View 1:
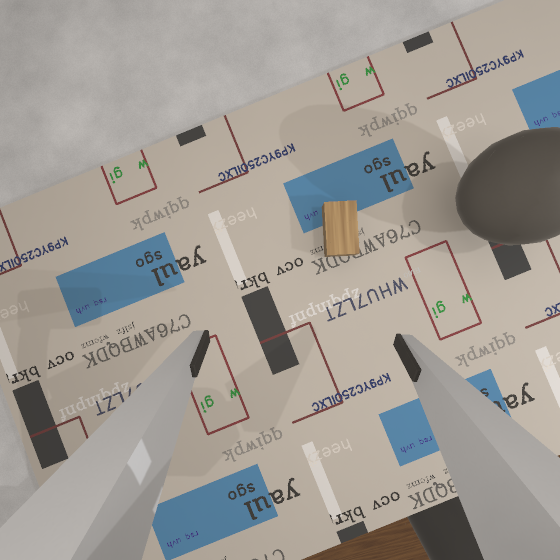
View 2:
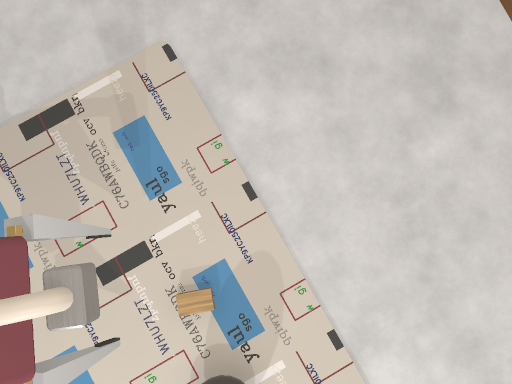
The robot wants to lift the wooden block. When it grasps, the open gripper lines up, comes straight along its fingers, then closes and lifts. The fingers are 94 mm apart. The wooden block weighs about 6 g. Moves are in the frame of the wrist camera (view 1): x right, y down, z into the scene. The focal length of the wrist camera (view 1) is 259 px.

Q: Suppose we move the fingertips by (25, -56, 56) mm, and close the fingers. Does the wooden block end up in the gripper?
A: Yes

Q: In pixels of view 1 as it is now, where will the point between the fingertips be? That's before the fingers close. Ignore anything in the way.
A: (328, 242)

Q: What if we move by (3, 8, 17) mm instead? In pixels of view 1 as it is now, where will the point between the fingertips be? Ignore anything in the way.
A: (304, 344)

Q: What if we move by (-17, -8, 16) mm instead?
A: (269, 316)

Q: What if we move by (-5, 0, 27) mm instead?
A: (289, 327)

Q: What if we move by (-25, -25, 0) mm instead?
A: (251, 287)

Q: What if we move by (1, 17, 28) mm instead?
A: (299, 354)

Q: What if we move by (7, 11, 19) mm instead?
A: (311, 348)

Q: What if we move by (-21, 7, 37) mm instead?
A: (264, 335)

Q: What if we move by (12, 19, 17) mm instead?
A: (320, 363)
